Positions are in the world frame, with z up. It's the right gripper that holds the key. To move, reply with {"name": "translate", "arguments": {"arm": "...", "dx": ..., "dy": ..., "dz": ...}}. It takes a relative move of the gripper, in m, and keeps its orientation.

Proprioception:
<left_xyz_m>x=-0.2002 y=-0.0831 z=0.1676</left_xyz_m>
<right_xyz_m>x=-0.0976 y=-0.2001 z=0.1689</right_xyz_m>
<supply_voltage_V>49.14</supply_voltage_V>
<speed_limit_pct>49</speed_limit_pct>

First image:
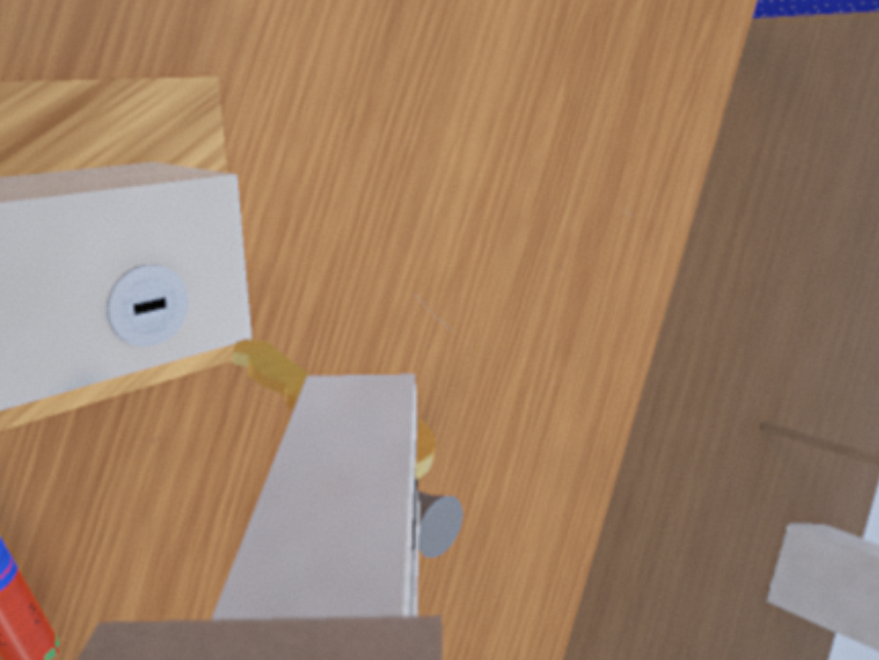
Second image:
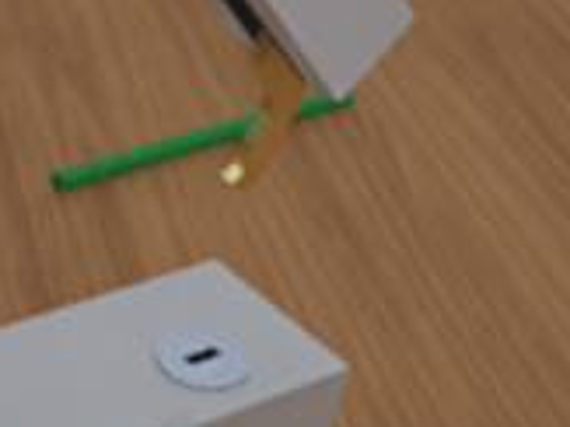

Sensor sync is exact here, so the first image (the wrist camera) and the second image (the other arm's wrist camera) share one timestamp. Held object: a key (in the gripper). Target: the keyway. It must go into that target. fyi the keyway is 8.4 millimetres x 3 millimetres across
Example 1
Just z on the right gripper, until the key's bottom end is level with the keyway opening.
{"name": "translate", "arguments": {"arm": "right", "dx": 0.0000, "dy": 0.0000, "dz": -0.0420}}
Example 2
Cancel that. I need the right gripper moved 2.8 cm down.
{"name": "translate", "arguments": {"arm": "right", "dx": 0.0000, "dy": 0.0000, "dz": -0.0280}}
